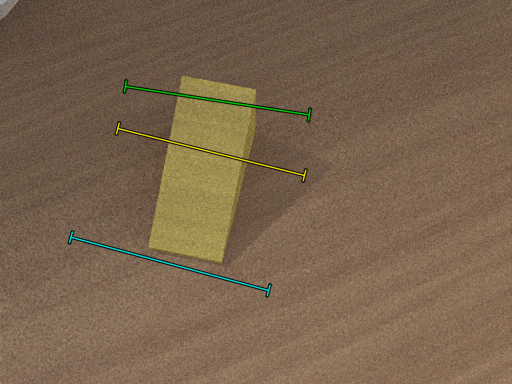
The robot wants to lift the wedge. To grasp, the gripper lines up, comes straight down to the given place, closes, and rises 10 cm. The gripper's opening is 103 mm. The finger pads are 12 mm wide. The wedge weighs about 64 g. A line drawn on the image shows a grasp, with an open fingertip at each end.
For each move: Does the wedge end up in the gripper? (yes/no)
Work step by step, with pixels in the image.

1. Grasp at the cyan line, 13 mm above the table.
Open fingertips: (70, 237) and (268, 290)
Way in: clear.
Between the pads: nothing. They close 24 mm to the side of it.
Answer: no
